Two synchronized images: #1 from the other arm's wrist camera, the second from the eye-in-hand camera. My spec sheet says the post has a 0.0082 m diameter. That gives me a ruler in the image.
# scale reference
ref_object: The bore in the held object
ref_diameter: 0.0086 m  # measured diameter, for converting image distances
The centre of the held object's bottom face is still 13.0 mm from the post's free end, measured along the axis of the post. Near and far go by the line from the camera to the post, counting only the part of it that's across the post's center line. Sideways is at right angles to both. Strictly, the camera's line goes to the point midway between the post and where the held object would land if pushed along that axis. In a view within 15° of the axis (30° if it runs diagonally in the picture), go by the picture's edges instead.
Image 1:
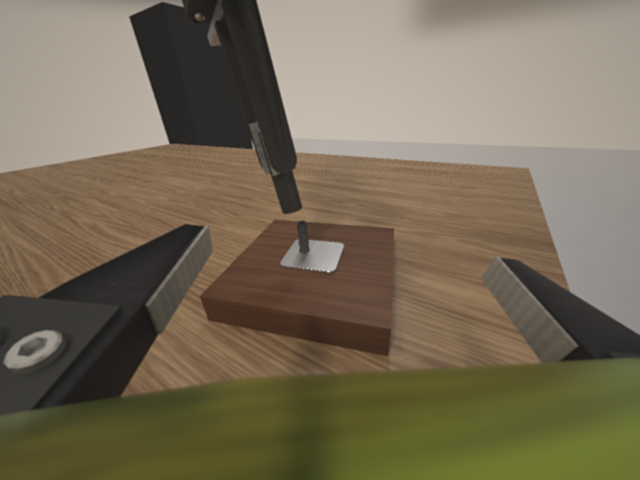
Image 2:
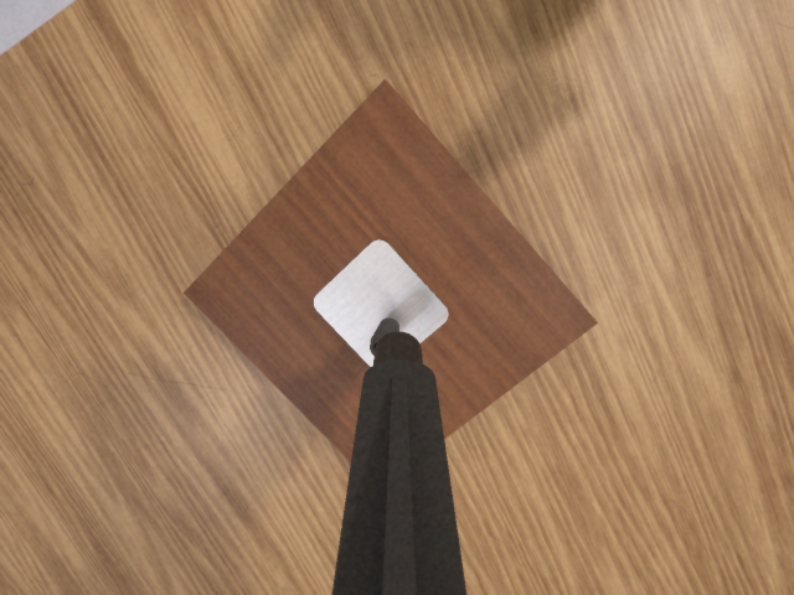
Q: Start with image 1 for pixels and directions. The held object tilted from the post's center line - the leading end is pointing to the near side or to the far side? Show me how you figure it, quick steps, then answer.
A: If it were straight, the held object would be seen about 68° from end-on
It's seen about 74° from end-on
Its rear end leans 74 - 68 = 6° to the far side, so its leading end points to the near side
=> near side
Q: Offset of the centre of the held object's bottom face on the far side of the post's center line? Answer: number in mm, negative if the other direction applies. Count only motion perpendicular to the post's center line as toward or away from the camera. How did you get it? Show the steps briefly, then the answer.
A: Image 1: leading end at [292, 210], post at [301, 222]
Image 2: leading end at [398, 352], post at [379, 348]
Let g be the gap along the axis, d the offset away from image 1's camera, and s the offset to the right in image 1
s ≈ -5.6 mm
In image 1 it looks 8.9 mm out along the axis: 0.9 g + 0.43 d + 0.01 s = 8.9
In image 2 it looks -1.5 mm out along the axis: 0.36 g + 0.93 d = -1.5
Solving: g = 13.2 mm, d = -6.7 mm
=> -6.7
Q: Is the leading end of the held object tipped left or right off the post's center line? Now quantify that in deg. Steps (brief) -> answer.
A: Leading end at [292, 210]
20 mm back along its center line: [284, 181]
If it were straight, that would be at [289, 180]
The difference has a component of 5.4 px left
At about 1.58 px/mm, that's 5.4 / 1.58 = 3.4 mm
Its rear end leans asin(3.4 / 20) = 10° that way, so its leading end points right
=> 10° right
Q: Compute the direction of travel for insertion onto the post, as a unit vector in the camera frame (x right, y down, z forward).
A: [0.05, 0.88, 0.47]
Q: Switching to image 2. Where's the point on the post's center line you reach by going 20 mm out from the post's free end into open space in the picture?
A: [368, 371]
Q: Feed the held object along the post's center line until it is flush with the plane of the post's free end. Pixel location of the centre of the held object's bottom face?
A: [402, 338]
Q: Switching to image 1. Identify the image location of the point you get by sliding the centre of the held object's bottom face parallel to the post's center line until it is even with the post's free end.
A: [294, 227]
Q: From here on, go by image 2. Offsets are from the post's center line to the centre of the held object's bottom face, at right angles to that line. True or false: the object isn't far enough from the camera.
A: True
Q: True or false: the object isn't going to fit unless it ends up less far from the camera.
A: False
